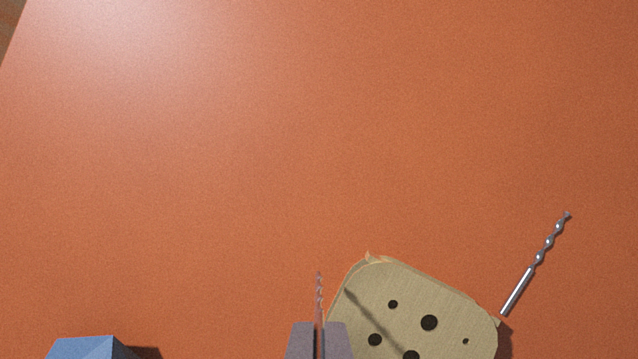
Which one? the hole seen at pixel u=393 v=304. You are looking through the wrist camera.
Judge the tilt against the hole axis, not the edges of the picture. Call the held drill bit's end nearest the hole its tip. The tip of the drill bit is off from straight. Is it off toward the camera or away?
toward
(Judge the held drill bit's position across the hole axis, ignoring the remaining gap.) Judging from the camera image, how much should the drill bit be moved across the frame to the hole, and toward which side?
27.2 mm toward the right
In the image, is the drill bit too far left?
Yes
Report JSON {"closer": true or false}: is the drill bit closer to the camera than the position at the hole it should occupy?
{"closer": true}
